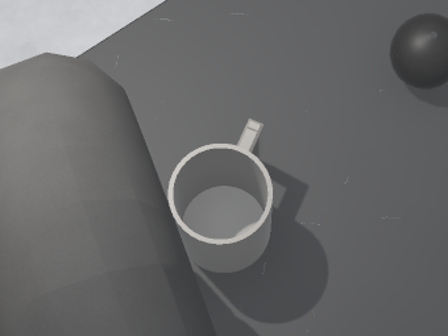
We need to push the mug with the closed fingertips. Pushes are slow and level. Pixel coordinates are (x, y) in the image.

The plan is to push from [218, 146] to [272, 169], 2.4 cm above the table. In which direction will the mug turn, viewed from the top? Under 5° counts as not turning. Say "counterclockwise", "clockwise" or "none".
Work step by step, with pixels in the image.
In the image, it goes mostly right.
The center of mass is at [226, 206]. Projected to the push's height, it's at [226, 212].
The push's line passes above the center of mass.
Pushing right, above the center of mass, turns it clockwise.
Answer: clockwise
